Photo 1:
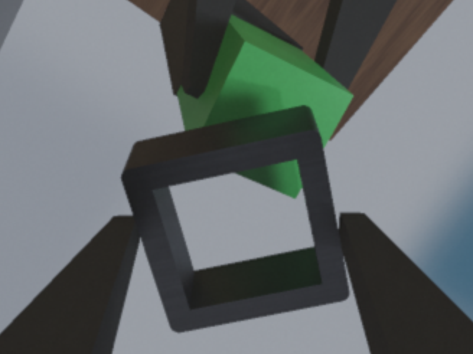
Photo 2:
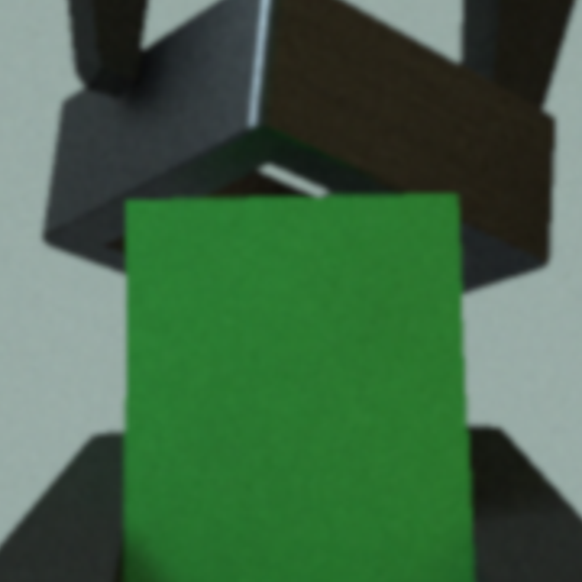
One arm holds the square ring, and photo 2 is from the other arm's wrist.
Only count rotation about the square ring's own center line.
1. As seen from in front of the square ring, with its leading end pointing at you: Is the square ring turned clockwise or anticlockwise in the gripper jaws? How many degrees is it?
12° clockwise
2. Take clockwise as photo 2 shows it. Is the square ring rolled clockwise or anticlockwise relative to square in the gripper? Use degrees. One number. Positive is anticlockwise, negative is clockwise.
-12
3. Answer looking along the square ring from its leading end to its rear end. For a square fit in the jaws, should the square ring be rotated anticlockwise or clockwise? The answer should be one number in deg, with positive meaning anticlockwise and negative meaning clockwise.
12
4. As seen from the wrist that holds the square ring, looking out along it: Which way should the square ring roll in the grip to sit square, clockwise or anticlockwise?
Clockwise
